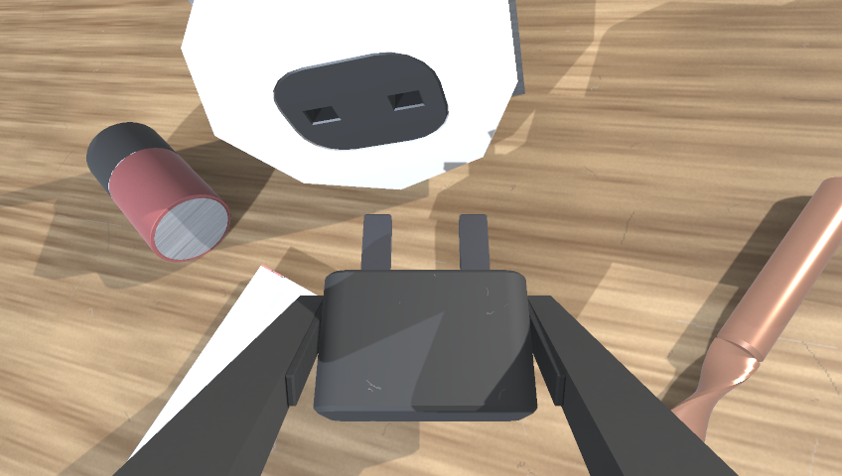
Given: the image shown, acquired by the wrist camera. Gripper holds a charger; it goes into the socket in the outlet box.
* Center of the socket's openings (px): (363, 108)
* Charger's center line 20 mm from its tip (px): (425, 299)
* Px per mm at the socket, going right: 4.1
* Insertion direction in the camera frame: [-0.01, -0.90, 0.43]
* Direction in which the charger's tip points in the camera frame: [0.00, -0.90, 0.43]
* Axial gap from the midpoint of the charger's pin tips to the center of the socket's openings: 27.0 mm
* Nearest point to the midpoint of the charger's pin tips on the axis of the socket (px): (358, 204)
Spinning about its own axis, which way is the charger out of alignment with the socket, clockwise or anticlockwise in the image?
It's out clockwise.
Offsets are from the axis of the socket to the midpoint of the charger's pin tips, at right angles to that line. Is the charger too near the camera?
No
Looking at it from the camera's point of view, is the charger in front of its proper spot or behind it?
behind
